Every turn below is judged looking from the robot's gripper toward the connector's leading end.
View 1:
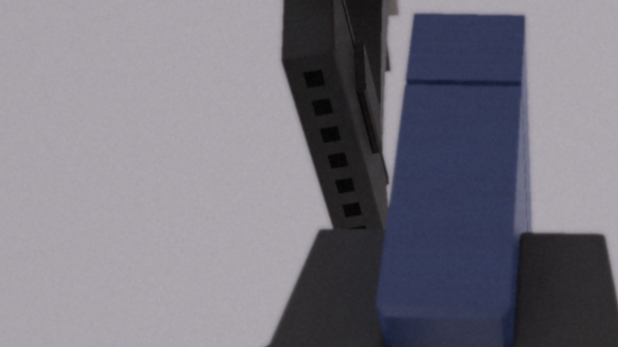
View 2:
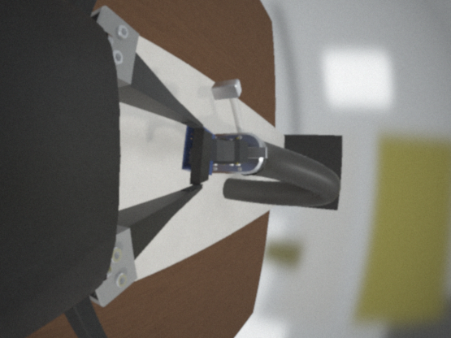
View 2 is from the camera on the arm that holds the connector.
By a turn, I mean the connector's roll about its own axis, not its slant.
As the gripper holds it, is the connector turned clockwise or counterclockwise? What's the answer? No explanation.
clockwise
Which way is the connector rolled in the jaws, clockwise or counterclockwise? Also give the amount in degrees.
clockwise, 5 deg
